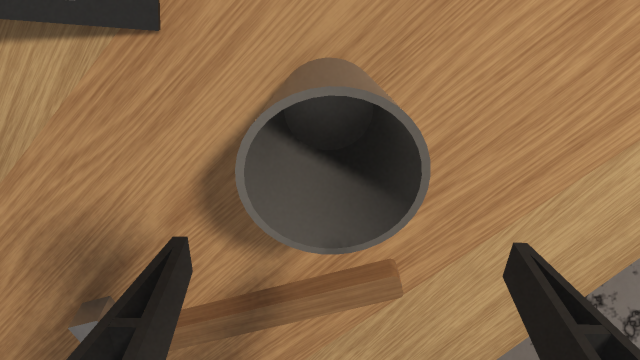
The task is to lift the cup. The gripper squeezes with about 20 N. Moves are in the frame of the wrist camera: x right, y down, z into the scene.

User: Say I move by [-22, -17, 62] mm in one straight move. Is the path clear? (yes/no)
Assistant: yes

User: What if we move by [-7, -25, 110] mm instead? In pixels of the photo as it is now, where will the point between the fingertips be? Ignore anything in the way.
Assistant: [319, 166]

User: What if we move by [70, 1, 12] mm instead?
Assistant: [613, 252]
